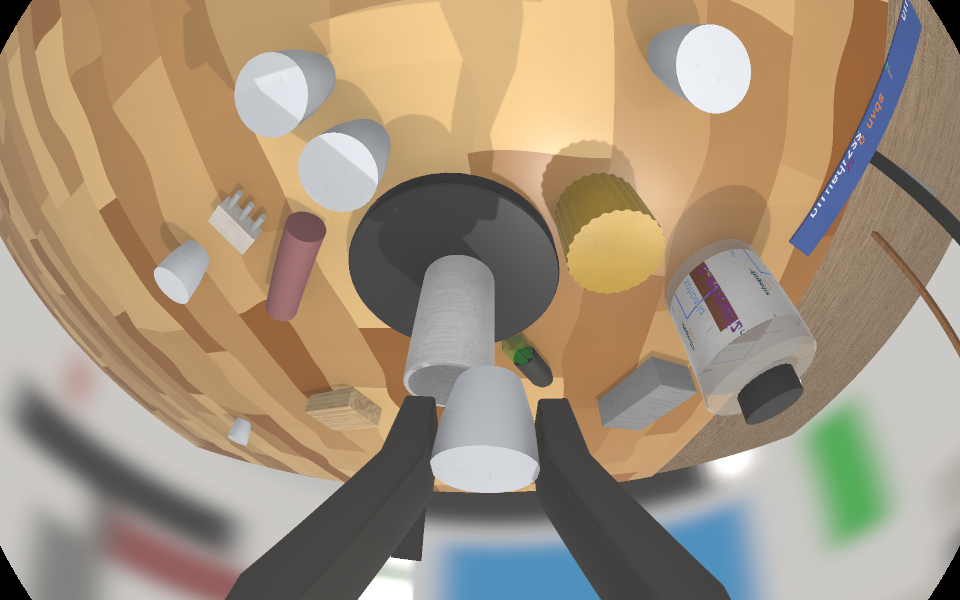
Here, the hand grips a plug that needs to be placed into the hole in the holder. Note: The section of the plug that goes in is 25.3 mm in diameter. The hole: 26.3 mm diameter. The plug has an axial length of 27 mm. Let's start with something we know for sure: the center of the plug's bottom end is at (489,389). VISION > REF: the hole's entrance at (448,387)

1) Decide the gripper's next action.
Swing the plug's rear end 2° right and 10° away from the camera, pivoting on its leading end. Move the plug 12.6 mm left and 9.3 mm away from the camera. Then guide it straight in.
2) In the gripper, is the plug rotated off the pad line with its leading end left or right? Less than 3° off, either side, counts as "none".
none
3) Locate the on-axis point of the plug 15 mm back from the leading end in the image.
(486,431)
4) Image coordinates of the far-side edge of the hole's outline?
(448,405)
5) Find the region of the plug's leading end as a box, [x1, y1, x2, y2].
[454, 365, 523, 409]
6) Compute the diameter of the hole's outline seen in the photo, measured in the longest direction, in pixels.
81
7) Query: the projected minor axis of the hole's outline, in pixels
40
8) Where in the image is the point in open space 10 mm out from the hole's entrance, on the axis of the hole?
(445,415)
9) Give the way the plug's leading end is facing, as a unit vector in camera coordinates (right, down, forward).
[0.06, -0.57, 0.82]
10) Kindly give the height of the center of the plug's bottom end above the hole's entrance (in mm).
5.1
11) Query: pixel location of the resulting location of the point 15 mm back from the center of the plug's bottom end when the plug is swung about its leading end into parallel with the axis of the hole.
(488,436)
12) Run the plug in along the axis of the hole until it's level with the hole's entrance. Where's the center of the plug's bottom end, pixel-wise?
(489,374)
